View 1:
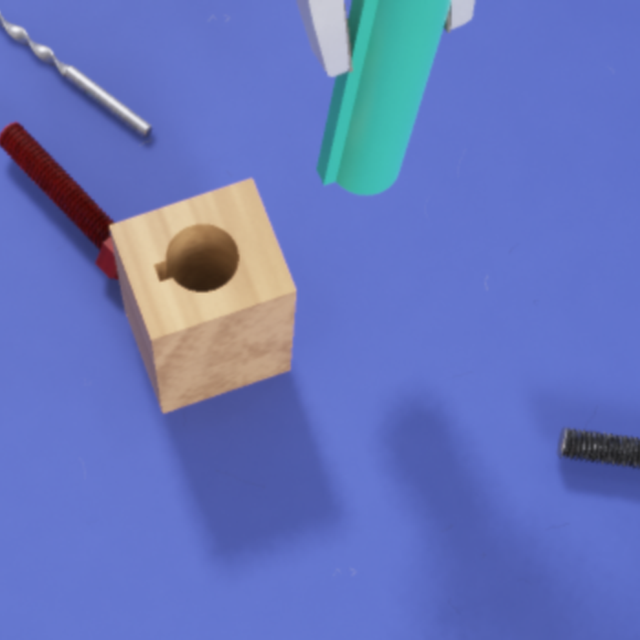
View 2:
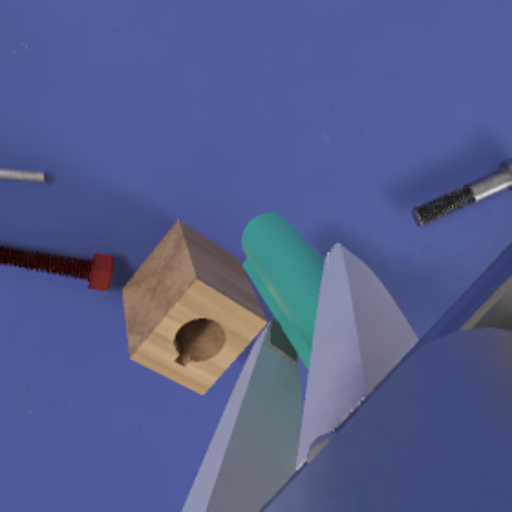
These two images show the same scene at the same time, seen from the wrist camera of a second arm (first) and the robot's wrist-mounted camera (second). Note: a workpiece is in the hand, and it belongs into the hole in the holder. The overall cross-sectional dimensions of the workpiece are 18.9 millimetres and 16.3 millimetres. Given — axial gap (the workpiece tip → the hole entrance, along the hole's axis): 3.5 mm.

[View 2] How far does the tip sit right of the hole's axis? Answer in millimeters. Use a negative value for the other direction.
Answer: +30.6
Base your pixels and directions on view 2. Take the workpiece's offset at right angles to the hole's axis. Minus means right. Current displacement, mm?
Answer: -30.6 mm
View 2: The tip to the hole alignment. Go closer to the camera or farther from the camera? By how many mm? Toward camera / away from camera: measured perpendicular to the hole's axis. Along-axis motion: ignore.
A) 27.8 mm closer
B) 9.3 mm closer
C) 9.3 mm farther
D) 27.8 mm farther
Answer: D
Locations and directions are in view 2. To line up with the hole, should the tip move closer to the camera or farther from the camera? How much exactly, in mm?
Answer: 27.8 mm farther
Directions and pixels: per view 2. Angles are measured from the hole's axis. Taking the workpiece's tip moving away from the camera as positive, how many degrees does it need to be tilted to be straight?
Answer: -4°
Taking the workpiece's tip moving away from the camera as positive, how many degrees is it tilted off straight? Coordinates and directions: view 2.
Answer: 4°
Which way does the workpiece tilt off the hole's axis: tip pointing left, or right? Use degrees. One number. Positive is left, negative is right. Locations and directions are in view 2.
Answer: +3
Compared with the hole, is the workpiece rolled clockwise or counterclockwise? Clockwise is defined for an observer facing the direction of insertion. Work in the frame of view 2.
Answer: Counterclockwise
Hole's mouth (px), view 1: (202,258)
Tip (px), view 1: (363,165)
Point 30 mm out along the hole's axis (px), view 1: (198,188)
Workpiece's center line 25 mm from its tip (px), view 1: (381,95)
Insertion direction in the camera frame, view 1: [0.01, 0.18, 0.98]
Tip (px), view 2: (267,238)
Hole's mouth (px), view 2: (200,340)
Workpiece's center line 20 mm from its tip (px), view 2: (287,263)
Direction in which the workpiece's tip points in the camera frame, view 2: [-0.32, -0.43, 0.84]
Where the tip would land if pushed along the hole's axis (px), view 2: (264,233)
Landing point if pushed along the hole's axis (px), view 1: (361,173)
